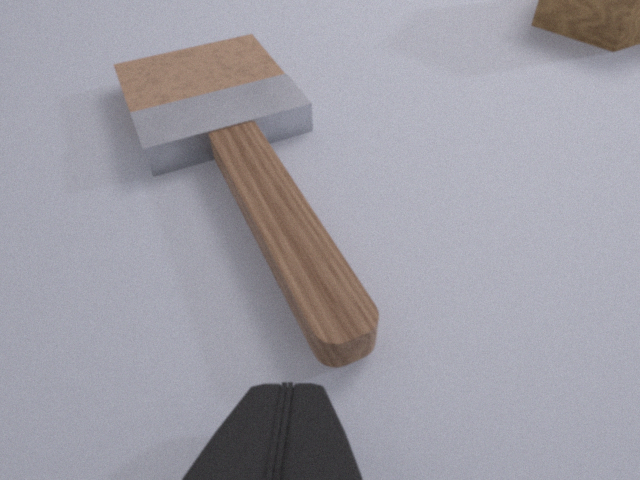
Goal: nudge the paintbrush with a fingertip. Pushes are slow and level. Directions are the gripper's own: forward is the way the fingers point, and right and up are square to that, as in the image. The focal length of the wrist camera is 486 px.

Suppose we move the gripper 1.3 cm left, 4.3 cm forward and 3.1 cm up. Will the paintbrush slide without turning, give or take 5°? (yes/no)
yes
